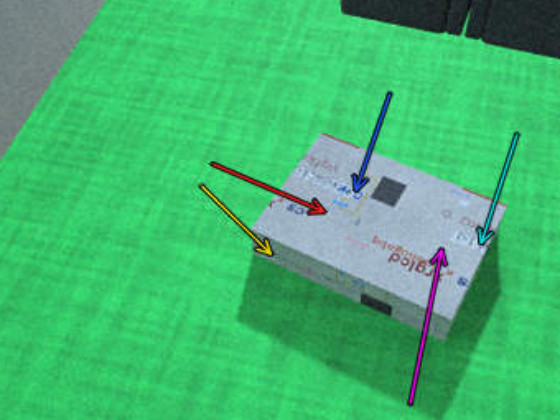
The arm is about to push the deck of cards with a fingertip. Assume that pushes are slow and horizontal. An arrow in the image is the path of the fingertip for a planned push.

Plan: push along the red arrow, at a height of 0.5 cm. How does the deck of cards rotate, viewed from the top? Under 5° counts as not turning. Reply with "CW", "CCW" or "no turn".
no turn
